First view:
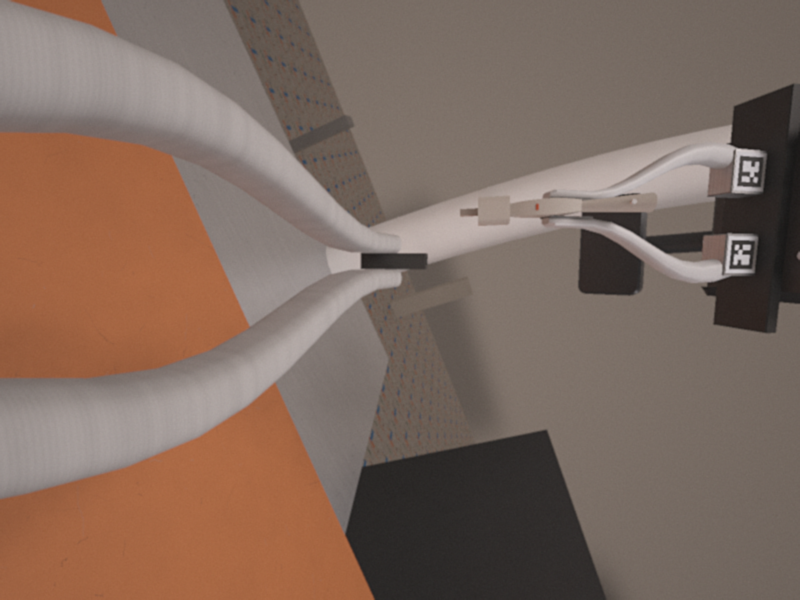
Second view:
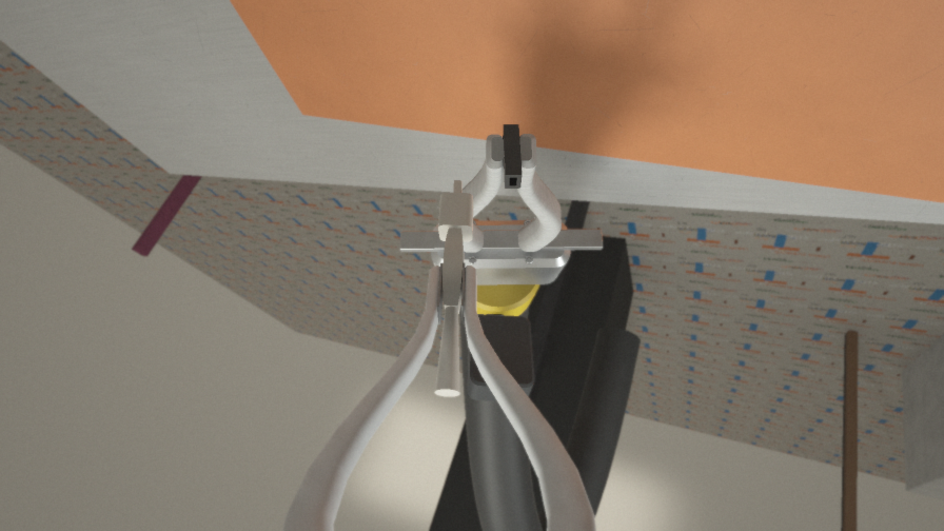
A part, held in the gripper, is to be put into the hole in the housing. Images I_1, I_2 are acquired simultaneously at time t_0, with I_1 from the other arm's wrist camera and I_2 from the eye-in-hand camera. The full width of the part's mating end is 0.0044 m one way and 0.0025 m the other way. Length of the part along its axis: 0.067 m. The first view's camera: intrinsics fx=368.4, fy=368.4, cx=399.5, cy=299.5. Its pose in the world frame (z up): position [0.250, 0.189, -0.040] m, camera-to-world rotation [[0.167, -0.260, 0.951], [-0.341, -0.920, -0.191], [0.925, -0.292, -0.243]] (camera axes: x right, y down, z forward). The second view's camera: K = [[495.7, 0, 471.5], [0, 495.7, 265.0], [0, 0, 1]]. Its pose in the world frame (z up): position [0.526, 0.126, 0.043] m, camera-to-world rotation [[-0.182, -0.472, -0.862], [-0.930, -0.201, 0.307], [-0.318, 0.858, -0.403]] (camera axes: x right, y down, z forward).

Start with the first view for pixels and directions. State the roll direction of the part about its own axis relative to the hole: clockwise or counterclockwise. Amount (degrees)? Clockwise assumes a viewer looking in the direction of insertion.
Hard to tell from this view: somewhere between 20° clockwise and 13° counterclockwise. A closer look or another angle would help.

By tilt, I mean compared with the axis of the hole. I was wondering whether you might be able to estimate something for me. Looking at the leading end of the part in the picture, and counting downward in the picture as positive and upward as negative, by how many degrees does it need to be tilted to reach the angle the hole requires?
-2°

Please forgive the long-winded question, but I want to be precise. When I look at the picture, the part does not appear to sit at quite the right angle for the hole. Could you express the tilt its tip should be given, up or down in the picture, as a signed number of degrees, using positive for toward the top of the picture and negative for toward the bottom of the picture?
+2°

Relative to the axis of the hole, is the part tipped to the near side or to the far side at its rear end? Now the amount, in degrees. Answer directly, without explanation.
near side, 3°

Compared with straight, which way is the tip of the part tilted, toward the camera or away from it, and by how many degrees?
Away from the camera, 3°

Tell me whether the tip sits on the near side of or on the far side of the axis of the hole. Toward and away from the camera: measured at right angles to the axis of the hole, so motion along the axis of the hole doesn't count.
far side

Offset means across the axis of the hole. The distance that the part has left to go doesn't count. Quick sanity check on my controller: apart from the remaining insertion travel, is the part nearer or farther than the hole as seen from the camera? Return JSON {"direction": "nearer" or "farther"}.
{"direction": "farther"}

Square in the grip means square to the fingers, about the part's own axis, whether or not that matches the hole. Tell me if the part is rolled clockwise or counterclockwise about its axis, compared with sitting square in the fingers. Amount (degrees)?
Hard to tell from this view: probably between 28° clockwise and 4° counterclockwise. A closer look or another angle would help.
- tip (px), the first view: [460, 213]
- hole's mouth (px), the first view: [426, 261]
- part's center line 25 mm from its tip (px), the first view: [527, 209]
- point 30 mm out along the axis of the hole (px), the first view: [511, 261]
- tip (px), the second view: [458, 184]
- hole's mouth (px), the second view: [513, 181]
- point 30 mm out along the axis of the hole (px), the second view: [516, 254]
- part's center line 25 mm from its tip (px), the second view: [454, 252]
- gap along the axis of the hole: 11.6 mm
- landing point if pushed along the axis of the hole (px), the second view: [458, 156]
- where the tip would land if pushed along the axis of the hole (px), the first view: [430, 213]
